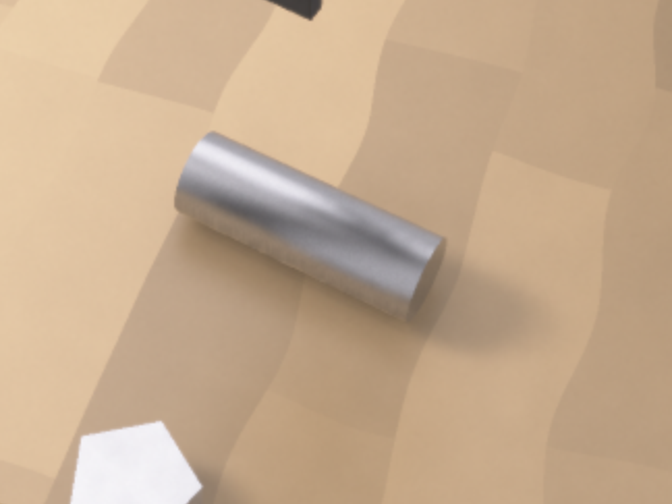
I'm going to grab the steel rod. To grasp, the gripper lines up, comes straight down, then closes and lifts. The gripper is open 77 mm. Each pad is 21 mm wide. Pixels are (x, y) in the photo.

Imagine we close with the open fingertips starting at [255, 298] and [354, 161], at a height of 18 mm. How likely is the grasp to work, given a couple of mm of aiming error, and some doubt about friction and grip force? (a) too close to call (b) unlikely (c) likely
c
